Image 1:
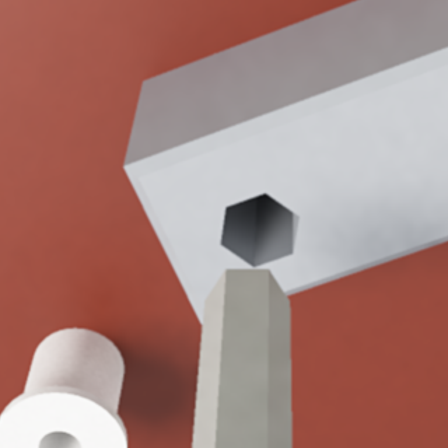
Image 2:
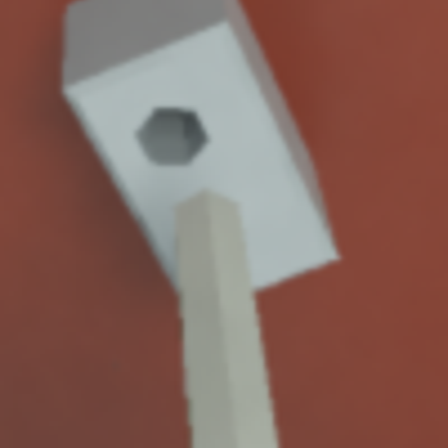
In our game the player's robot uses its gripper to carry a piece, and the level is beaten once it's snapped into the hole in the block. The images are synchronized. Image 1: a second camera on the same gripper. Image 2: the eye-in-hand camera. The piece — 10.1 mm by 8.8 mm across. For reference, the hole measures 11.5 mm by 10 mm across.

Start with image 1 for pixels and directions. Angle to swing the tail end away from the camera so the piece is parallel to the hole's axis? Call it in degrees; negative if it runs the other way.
0
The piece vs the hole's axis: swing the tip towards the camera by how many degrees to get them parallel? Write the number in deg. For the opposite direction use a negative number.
0
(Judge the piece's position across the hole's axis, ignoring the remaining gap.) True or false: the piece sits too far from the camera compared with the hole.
False
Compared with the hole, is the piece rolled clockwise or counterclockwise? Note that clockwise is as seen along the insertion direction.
Clockwise
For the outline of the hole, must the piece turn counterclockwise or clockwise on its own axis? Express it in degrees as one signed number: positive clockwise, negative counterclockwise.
-23
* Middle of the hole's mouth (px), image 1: (259, 230)
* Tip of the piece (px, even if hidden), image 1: (247, 298)
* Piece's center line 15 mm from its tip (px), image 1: (245, 368)
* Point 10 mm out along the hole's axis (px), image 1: (258, 267)
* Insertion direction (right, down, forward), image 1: [0.02, -0.46, 0.89]
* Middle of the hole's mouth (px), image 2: (172, 137)
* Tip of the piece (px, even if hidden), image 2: (206, 217)
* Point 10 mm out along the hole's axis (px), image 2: (175, 172)
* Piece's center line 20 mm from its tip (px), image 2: (217, 309)
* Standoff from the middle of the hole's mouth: 24 mm
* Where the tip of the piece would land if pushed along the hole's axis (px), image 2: (195, 130)
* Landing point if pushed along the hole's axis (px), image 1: (252, 207)
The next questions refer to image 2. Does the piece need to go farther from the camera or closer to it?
Farther from the camera, by 1 mm.
